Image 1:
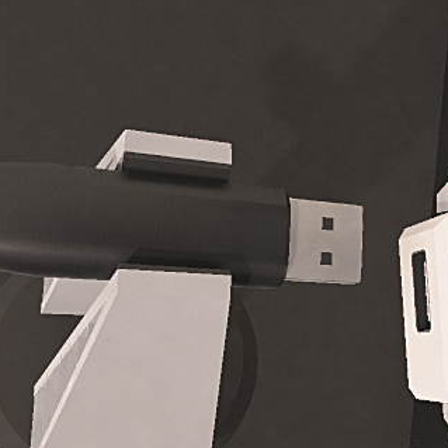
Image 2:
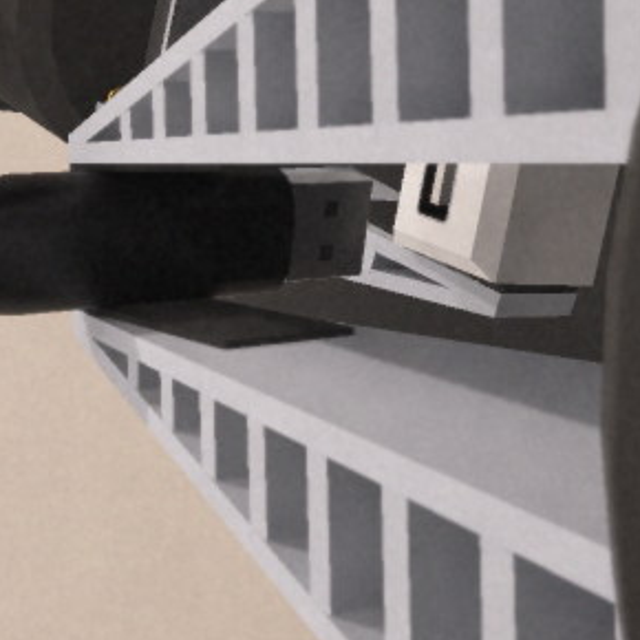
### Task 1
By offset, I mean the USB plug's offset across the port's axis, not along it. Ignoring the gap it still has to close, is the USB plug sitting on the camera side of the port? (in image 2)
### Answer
No
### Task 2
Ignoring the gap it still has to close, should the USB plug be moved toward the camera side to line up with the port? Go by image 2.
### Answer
Yes
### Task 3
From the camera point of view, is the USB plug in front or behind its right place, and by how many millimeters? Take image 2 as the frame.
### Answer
Behind, 2 mm
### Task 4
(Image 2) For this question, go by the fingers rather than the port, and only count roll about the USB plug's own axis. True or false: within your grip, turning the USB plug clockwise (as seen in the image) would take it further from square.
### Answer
True
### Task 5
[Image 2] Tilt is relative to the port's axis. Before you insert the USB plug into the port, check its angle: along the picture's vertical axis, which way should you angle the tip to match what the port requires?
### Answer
Down
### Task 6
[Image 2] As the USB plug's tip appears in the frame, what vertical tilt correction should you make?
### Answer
Tip tilted down
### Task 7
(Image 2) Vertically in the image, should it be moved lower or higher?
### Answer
Higher
